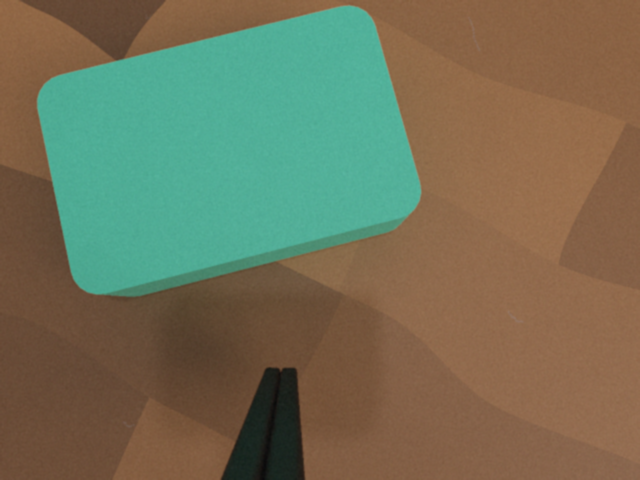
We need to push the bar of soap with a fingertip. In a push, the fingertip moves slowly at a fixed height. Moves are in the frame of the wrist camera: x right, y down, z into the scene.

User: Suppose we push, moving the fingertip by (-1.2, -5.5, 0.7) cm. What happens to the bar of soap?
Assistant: It slides along with almost no turn.

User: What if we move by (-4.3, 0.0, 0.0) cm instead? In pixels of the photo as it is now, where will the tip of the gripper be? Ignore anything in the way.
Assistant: (113, 394)

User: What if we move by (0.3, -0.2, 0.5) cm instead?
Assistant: (296, 383)
